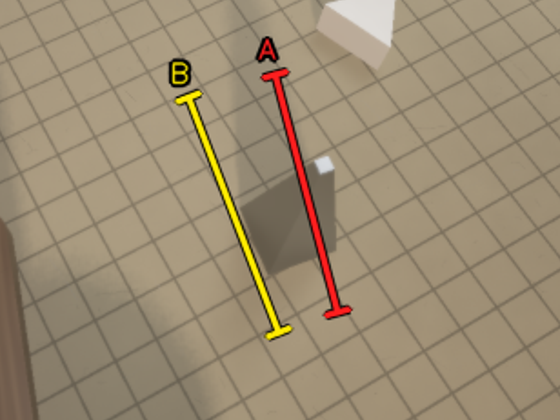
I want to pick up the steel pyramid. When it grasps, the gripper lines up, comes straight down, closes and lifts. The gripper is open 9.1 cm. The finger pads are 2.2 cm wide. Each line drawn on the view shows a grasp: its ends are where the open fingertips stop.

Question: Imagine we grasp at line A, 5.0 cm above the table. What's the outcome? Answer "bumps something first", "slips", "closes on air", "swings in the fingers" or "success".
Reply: success
